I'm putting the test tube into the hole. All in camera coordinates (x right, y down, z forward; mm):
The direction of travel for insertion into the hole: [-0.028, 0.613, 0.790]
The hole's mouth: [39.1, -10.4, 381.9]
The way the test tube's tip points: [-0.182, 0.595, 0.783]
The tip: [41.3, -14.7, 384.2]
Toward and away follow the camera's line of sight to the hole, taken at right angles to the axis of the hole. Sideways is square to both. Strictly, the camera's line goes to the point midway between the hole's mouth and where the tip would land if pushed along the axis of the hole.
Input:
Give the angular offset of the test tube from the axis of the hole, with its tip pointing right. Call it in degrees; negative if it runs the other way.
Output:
-9
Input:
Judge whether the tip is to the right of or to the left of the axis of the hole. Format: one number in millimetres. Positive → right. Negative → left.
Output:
+1.2
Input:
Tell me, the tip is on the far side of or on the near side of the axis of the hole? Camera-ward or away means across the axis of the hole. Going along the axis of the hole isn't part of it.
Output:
far side
